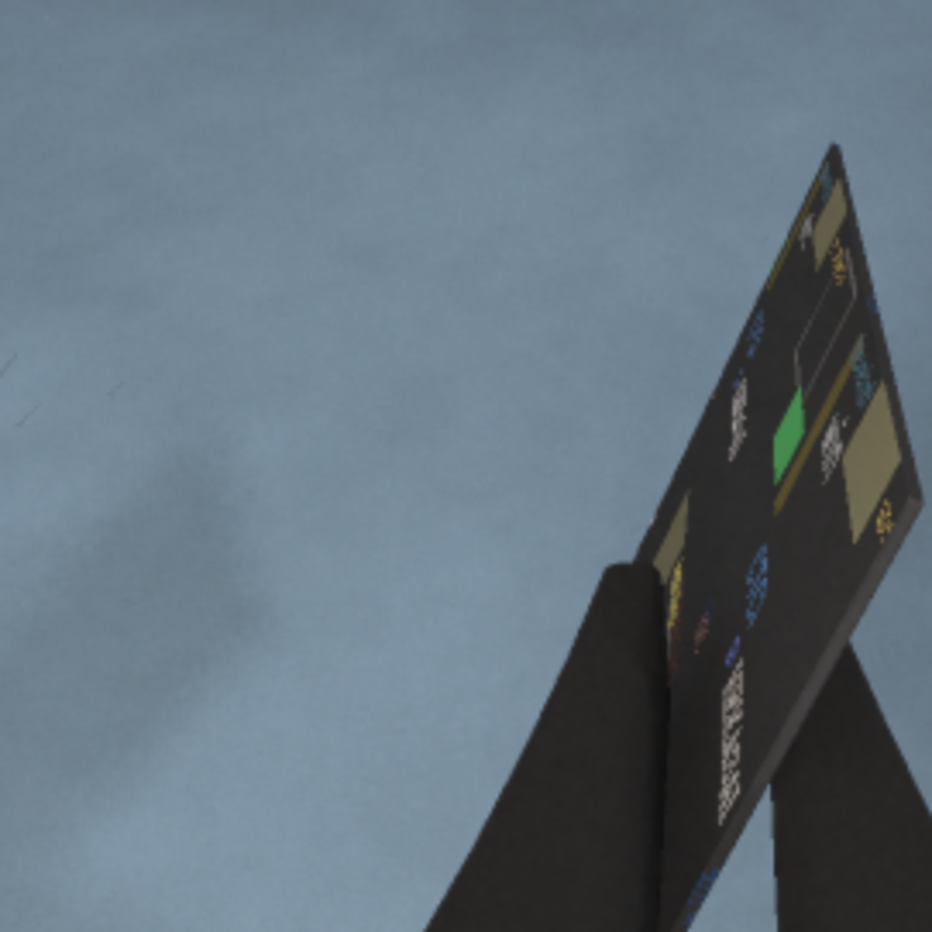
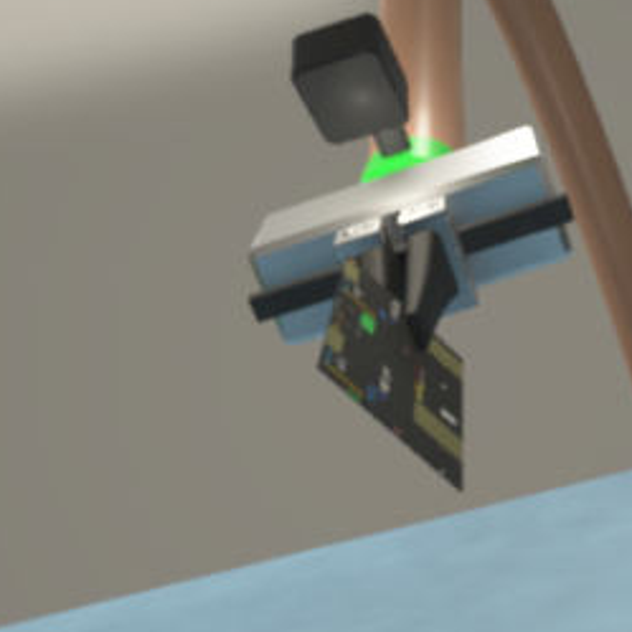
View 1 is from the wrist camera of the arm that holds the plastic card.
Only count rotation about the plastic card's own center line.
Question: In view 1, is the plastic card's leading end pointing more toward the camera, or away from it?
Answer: away
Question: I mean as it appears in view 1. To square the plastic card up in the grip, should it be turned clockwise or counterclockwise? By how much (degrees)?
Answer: 26° counterclockwise
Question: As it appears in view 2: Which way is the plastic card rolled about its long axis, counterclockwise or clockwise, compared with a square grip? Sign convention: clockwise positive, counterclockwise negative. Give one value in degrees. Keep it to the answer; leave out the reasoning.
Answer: -26
